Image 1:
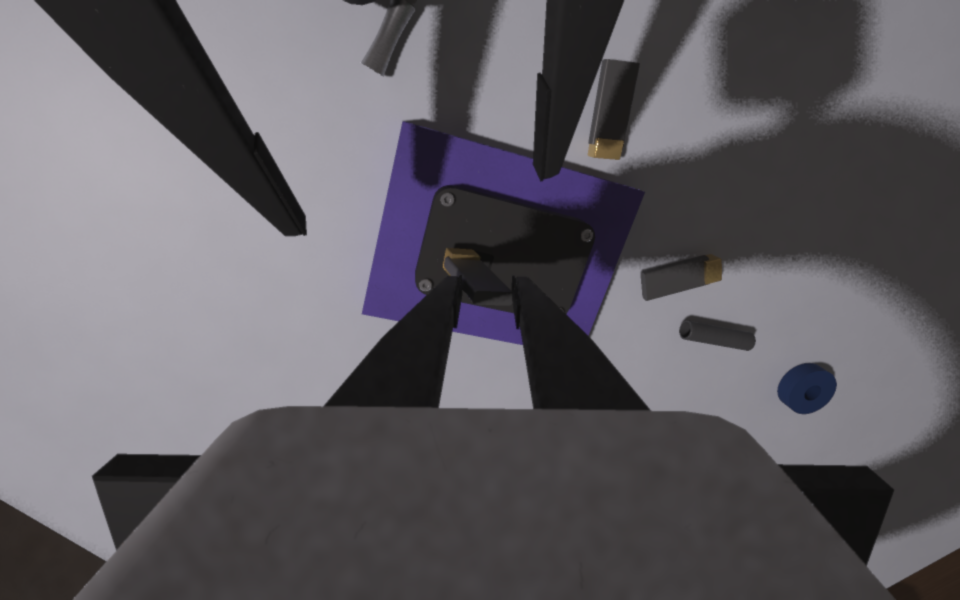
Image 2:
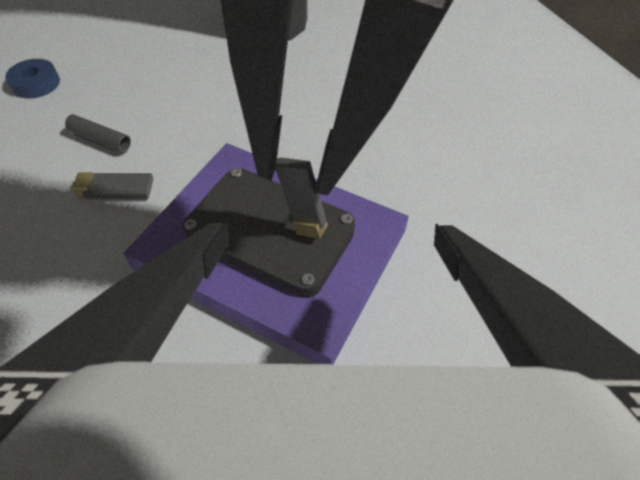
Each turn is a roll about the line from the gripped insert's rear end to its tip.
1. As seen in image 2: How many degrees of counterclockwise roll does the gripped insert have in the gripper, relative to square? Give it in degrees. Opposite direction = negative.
-12.5

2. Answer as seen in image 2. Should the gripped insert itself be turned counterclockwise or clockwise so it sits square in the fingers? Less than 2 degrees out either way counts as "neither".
counterclockwise

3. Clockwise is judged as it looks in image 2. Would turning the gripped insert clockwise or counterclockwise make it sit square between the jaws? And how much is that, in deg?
counterclockwise, 12.5 degrees

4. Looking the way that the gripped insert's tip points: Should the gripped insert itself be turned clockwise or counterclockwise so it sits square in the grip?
counterclockwise
